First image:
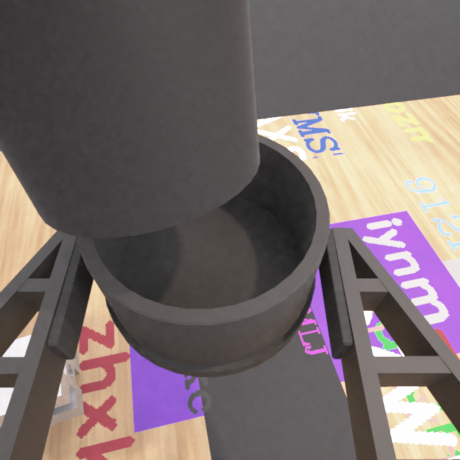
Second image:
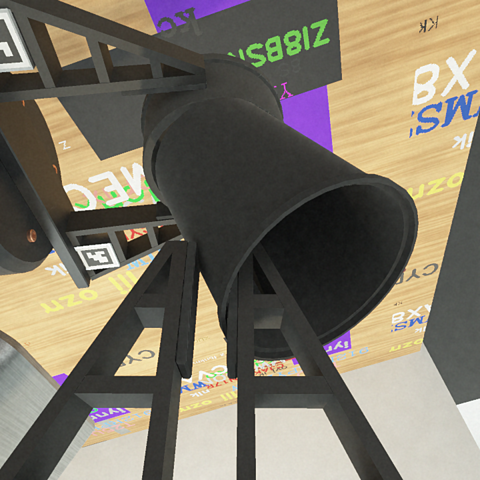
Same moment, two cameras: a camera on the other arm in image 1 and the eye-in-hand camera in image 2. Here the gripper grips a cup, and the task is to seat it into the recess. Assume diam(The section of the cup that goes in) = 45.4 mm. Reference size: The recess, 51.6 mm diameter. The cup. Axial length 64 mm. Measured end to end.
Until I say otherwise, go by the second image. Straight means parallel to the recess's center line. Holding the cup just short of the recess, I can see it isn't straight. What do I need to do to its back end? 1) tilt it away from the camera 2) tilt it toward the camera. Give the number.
1
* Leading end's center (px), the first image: [151, 170]
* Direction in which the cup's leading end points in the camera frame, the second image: [-0.43, -0.56, 0.71]
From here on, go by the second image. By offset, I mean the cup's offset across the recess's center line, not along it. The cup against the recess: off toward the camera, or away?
toward the camera
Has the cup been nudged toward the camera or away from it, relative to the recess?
Toward it
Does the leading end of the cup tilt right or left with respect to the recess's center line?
Left
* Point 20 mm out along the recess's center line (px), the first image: [198, 138]
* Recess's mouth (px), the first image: [205, 205]
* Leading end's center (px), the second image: [220, 163]
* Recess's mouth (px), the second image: [219, 167]
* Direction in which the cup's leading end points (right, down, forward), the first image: [0.14, 0.80, 0.58]
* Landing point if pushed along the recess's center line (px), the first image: [159, 205]
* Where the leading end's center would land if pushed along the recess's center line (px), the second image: [217, 144]
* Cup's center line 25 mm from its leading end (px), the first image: [111, 38]
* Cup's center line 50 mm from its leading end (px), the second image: [295, 247]
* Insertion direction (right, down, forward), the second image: [-0.14, -0.74, 0.66]
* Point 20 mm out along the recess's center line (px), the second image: [225, 203]
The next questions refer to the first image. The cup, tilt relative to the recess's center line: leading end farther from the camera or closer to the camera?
Closer
